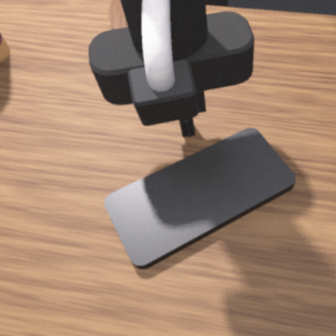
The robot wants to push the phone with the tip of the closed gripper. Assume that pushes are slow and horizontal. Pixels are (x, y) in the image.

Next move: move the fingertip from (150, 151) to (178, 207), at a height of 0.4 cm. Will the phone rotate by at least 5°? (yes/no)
yes
